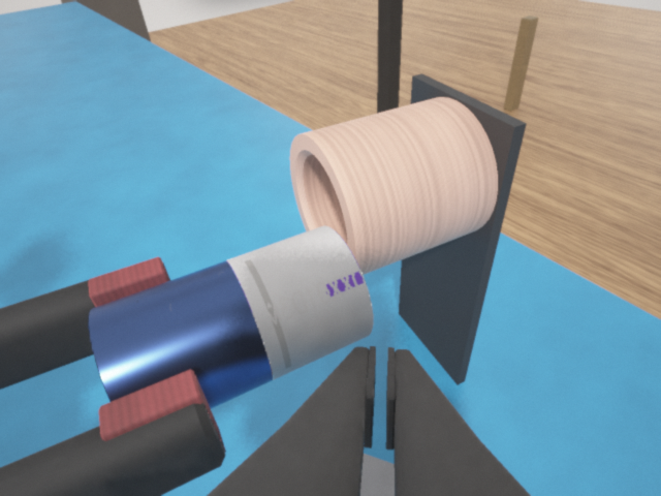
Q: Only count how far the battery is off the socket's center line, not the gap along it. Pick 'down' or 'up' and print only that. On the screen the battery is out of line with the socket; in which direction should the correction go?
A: up
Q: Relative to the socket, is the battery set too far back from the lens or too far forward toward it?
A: Too far forward toward the lens, 19.8 mm.
